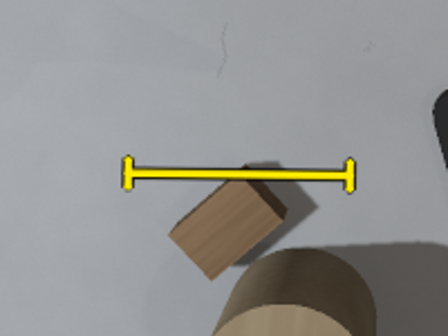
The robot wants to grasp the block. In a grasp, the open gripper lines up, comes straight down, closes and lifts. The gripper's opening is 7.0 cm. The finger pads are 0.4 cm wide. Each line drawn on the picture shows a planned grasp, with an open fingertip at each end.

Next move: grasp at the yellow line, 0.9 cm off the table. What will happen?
A finger catches its edge, and pushes it aside.
